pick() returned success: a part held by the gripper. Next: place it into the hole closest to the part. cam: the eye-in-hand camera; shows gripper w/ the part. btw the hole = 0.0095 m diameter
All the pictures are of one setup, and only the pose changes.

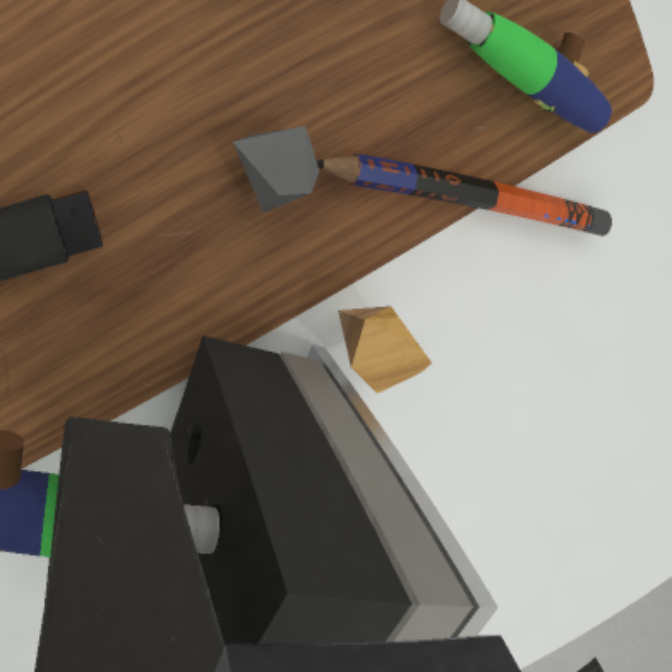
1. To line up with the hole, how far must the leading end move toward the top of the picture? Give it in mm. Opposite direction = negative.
0
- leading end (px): [213, 530]
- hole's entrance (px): [212, 528]
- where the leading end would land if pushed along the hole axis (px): [216, 531]

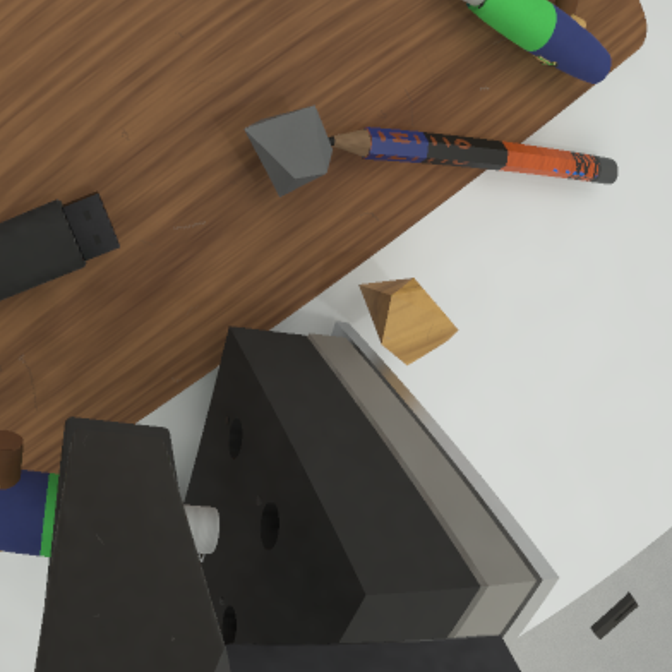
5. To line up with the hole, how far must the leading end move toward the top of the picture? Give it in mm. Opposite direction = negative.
1
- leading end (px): [213, 530]
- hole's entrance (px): [269, 525]
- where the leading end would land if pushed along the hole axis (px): [267, 532]

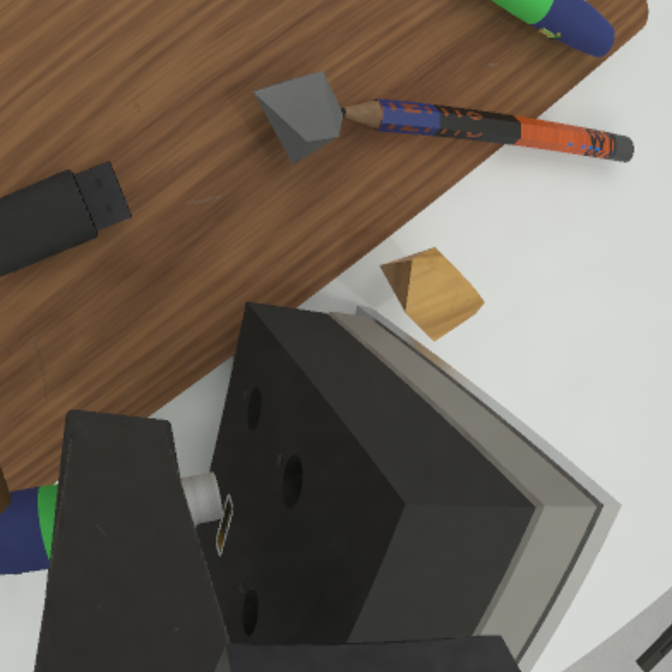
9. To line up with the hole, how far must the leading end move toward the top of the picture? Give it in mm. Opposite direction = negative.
3
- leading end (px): [217, 494]
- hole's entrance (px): [292, 481]
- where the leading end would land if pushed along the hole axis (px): [272, 499]

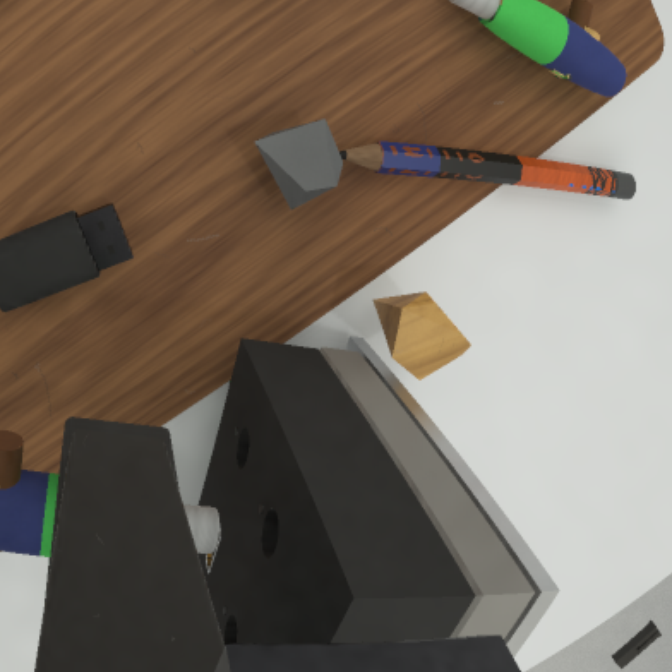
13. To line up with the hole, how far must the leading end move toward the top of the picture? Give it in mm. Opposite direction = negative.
0
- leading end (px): [213, 530]
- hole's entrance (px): [269, 533]
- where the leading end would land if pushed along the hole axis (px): [269, 534]
